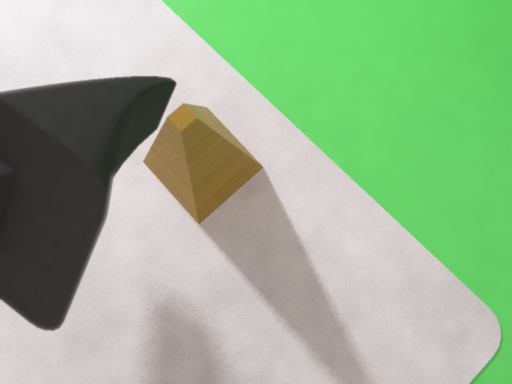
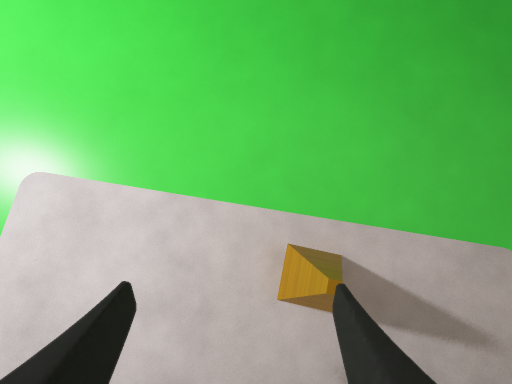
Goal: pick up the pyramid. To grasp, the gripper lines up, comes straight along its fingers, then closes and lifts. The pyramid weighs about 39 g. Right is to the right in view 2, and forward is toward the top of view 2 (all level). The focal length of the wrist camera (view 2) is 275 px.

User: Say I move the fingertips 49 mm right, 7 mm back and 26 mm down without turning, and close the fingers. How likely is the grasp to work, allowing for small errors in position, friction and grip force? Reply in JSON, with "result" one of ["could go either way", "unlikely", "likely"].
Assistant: {"result": "could go either way"}

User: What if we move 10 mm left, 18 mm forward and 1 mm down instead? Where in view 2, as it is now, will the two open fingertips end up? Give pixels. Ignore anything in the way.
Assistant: (118, 252) and (310, 254)

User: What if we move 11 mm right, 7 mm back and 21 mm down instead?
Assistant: (171, 304) and (345, 306)

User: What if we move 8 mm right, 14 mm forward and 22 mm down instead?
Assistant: (169, 261) and (335, 263)

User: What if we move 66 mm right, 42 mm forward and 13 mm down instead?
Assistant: (279, 207) and (449, 209)
